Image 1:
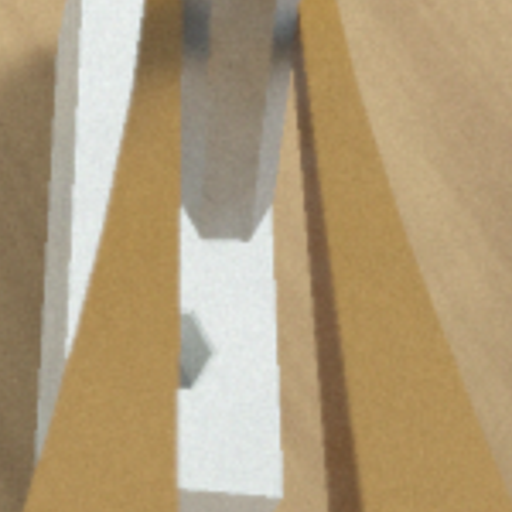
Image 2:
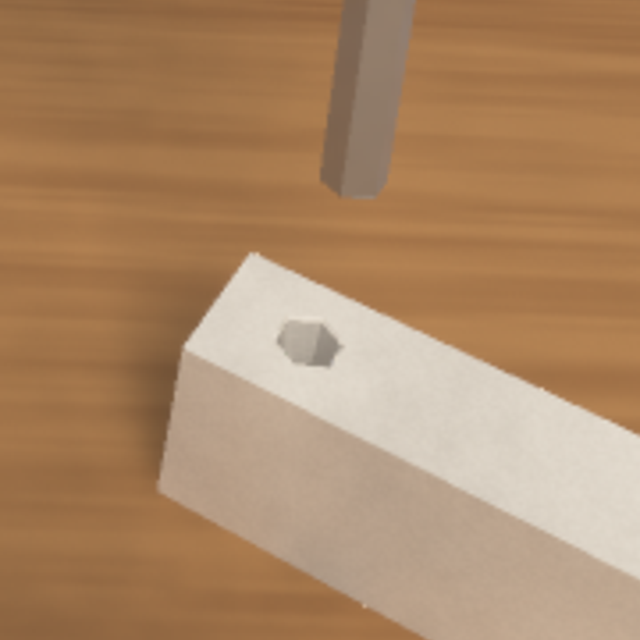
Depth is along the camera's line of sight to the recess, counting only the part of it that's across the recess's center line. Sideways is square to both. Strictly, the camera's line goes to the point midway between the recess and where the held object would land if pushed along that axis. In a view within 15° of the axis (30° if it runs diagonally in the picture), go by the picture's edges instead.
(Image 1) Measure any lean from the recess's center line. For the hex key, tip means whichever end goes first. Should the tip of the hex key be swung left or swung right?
It should be swung left.
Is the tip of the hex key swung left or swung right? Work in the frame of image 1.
It's swung right.
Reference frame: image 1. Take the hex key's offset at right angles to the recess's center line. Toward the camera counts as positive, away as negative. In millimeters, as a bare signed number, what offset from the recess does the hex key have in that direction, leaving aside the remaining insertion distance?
-1
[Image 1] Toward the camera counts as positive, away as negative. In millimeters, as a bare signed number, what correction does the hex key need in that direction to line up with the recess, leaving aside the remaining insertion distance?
1
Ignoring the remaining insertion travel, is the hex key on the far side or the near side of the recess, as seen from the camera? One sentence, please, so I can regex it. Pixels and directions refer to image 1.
It is on the far side.
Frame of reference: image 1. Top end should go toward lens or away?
away
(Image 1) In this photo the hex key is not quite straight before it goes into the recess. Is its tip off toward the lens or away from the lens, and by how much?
Away from the lens, 10°
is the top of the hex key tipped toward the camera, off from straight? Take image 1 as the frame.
yes
